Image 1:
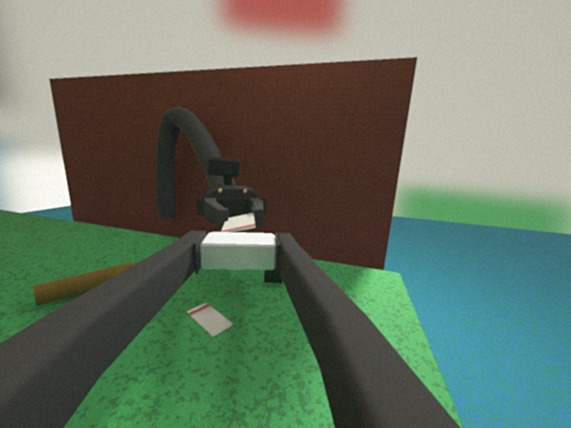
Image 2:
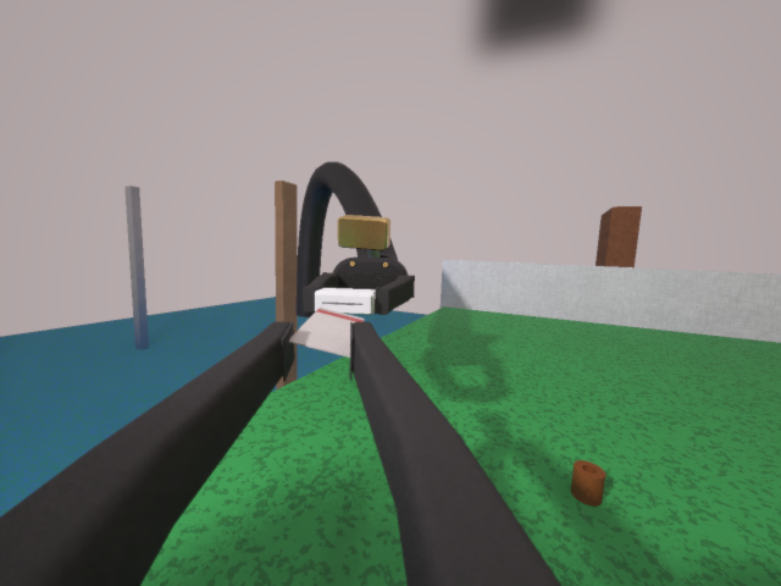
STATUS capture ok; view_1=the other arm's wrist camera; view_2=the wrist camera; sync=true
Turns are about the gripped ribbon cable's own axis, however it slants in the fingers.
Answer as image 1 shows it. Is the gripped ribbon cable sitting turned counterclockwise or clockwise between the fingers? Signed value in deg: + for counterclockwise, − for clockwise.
+13
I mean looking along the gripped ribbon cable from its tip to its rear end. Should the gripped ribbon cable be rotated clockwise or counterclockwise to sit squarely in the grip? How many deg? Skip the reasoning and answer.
Clockwise, 13 deg
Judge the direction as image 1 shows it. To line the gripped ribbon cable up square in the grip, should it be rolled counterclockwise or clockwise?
Clockwise
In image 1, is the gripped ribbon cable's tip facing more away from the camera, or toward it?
Toward
